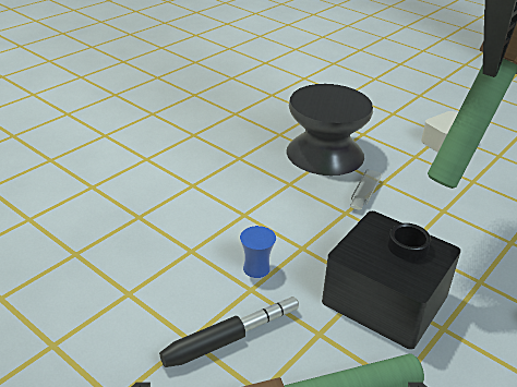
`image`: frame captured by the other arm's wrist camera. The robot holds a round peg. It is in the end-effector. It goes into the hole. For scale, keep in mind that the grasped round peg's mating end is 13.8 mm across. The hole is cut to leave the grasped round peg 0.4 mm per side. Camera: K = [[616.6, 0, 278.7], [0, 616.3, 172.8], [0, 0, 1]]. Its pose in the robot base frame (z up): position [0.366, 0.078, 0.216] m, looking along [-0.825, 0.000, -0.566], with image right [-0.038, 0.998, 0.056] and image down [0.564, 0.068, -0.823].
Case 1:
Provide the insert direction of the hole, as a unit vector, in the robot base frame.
[0.00, 0.00, -1.00]
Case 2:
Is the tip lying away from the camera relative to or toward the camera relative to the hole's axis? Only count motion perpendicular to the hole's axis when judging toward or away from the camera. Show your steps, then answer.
Tip at [440, 182], hole at [410, 235]
Gap along the axis ≈ 27.1 mm
Pushed straight in, it lands at [428, 230]
Its miss has a component of 9.4 px away from the camera
Scale that way ≈ 1.33 px/mm
Offset = 9.4 / 1.33 = 7.1 mm
Final answer: Away
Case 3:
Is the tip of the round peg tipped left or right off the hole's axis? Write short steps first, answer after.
Tip at [440, 182]
50 mm back along its center line: [494, 77]
If it were straight, that would be at [466, 79]
The difference has a component of 28.9 px right
At about 2.55 px/mm, that's 28.9 / 2.55 = 11.3 mm
Its back end leans asin(11.3 / 50) = 13° that way, so its tip points left
Final answer: Left
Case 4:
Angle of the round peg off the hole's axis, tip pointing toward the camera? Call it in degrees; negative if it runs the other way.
+27
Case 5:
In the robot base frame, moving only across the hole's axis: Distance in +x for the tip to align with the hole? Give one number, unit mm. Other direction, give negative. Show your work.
Move right ≈ -7.3 mm, along [0.29, 0.96, 0.00]
Move away from the camera ≈ -7.1 mm, along [-0.96, 0.29, 0.00]
x: -7.3 × 0.29 + -7.1 × -0.96 = 4.7 mm
Final answer: +4.7
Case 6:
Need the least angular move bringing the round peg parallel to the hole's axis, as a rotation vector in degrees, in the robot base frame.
[21, 21, 0]
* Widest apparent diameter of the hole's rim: 33 px
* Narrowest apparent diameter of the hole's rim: 20 px
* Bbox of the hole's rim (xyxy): [394, 225, 426, 245]
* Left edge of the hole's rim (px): [394, 231]
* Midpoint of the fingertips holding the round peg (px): [500, 64]
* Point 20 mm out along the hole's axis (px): [418, 200]
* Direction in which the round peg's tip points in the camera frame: [-0.40, 0.89, 0.20]
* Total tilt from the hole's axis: 29°
